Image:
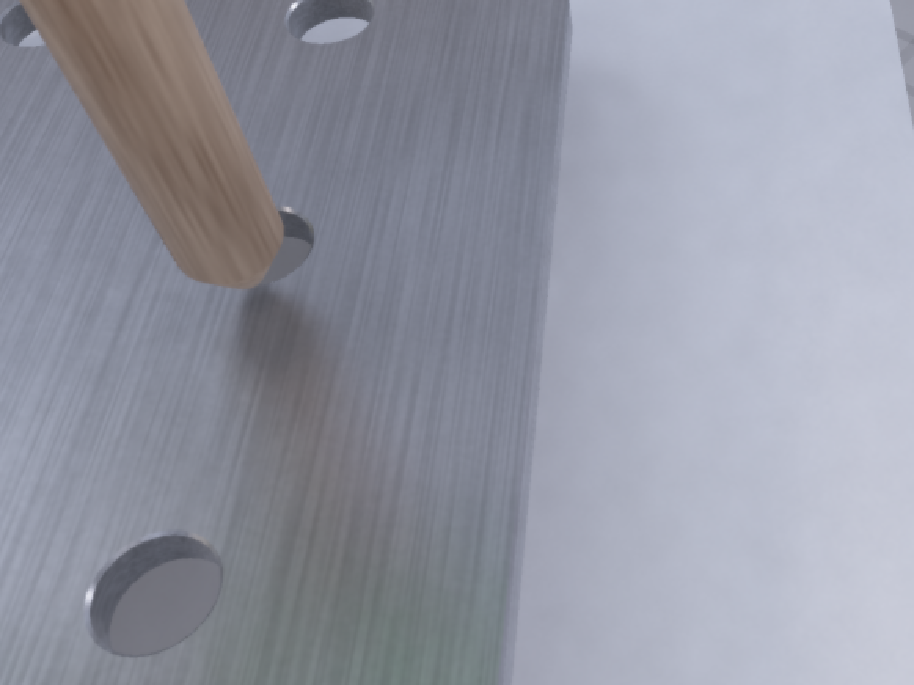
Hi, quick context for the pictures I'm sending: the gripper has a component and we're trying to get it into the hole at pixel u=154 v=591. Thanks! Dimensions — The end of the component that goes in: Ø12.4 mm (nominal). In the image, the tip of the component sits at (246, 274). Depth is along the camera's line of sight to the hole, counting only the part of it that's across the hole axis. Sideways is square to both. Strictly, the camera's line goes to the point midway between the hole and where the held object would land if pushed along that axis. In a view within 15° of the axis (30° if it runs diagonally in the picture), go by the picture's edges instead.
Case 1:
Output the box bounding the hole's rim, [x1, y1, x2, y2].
[88, 533, 218, 653]
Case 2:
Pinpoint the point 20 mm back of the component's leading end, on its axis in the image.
(194, 173)
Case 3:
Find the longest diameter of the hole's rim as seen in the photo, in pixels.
143
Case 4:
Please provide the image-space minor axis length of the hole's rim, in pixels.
104
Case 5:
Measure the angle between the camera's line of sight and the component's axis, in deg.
37
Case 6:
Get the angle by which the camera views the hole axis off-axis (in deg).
33
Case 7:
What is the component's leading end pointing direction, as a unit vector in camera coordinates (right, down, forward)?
[-0.04, 0.59, 0.81]
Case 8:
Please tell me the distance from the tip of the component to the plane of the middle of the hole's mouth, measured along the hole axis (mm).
2.5
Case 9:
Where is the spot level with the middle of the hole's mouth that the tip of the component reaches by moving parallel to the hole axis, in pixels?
(252, 286)
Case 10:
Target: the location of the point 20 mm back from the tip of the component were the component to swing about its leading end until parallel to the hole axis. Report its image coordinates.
(193, 159)
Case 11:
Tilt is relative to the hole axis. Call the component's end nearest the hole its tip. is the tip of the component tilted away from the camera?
yes
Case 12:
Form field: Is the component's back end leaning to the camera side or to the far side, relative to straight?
The back end leans 6° to the camera side.
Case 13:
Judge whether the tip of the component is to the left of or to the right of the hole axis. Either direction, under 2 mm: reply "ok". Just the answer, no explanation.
Right
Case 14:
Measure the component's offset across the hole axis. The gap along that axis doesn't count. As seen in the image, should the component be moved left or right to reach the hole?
Left
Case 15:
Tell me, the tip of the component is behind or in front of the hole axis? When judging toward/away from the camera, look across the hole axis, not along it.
Behind
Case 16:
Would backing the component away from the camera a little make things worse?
Yes
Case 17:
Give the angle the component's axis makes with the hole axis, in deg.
6
